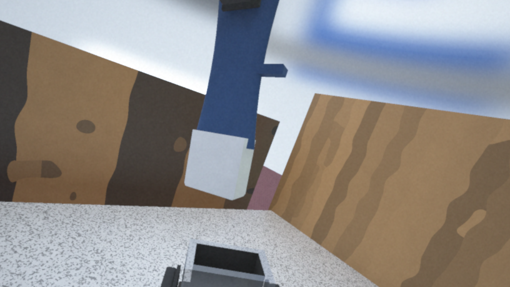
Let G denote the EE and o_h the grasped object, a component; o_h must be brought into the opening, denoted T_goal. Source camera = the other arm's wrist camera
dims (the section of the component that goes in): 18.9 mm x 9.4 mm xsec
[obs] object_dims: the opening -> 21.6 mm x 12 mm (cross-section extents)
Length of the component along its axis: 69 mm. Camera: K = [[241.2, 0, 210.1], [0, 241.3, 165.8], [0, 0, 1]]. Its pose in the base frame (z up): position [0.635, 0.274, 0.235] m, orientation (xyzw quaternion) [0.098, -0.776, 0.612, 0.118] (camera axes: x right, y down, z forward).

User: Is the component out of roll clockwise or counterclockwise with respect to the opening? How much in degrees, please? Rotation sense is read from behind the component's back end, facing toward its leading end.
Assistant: clockwise, 30°

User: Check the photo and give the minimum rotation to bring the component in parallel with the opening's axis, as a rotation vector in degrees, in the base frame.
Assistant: [-5, 0, 1]

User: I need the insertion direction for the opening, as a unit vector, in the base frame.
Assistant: [-0.14, 0.02, -0.99]

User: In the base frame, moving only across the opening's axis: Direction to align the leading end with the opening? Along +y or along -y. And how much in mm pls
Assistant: +y, 9.1 mm

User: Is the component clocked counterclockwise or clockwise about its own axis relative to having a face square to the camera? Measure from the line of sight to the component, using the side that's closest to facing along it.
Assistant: clockwise

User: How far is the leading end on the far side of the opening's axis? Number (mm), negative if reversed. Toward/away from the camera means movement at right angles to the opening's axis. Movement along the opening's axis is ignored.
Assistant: 8.1

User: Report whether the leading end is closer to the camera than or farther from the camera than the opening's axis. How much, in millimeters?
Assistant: farther, 8.1 mm

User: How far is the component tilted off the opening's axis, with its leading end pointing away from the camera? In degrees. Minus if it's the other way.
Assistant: -5
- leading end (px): (214, 190)
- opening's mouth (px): (228, 258)
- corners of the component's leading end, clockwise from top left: (185, 185), (199, 183), (243, 196), (232, 200)
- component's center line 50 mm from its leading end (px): (241, 37)
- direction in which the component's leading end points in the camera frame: [-0.17, 0.98, 0.13]
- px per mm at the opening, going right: 3.1
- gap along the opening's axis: 18.6 mm
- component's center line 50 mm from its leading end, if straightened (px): (242, 32)
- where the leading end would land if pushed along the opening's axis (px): (205, 240)
